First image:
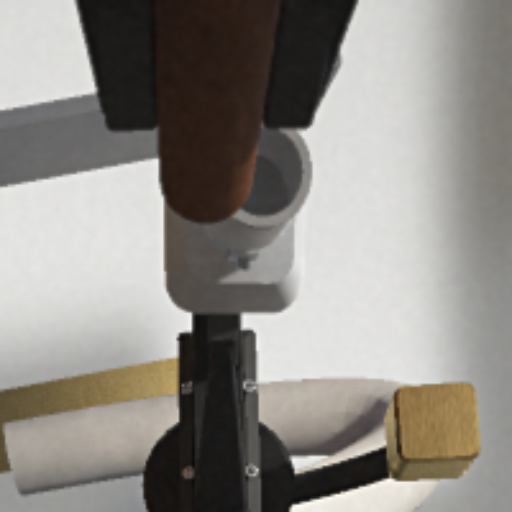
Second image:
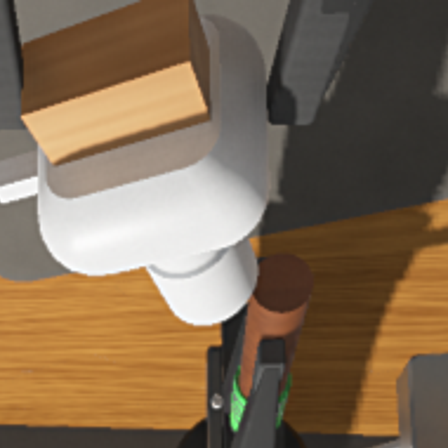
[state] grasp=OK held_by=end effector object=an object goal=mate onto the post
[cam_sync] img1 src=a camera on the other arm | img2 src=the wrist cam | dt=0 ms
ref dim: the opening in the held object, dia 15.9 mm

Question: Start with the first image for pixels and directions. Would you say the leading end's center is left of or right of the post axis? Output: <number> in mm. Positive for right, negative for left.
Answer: +10.2

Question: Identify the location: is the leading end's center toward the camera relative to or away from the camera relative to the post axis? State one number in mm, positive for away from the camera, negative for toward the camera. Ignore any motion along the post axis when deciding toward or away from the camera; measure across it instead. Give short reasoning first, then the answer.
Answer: The first image: leading end at (263, 171), post at (205, 177)
The second image: leading end at (211, 280), post at (282, 283)
Let g be the gap along the axis, d the offset away from the first image's camera, and s the offset to the right in the first image
s ≈ 10.2 mm
In the first image it looks -1.5 mm out along the axis: 0.52 g - 0.85 d + 0.05 s = -1.5
In the second image it looks -15.0 mm across the axis (right is positive): -0.94 d + 0.35 s = -15.0
Solving: g = 28.4 mm, d = 19.8 mm
Answer: +19.8

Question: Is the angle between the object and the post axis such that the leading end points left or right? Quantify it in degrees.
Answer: 6° right

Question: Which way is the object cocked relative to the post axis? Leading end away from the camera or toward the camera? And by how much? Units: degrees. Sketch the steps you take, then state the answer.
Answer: Leading end at (263, 171)
50 mm back along its center line: (228, 235)
If it were straight, that would be at (242, 291)
The difference has a component of 49.2 px away from the camera
At about 3.9 px/mm, that's 49.2 / 3.9 = 12.6 mm
Its rear end leans asin(12.6 / 50) = 15° that way, so its leading end points toward the camera
Answer: 15° toward

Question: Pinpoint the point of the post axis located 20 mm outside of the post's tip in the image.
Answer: (201, 241)

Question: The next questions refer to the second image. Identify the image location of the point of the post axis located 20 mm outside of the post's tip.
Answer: (291, 238)

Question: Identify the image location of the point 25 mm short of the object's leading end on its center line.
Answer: (177, 208)

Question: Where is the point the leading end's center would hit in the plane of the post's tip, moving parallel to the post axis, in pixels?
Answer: (210, 337)

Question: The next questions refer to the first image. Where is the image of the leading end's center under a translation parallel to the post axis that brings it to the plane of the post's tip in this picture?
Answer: (281, 65)

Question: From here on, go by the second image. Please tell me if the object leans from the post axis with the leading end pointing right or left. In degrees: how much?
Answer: 16° right
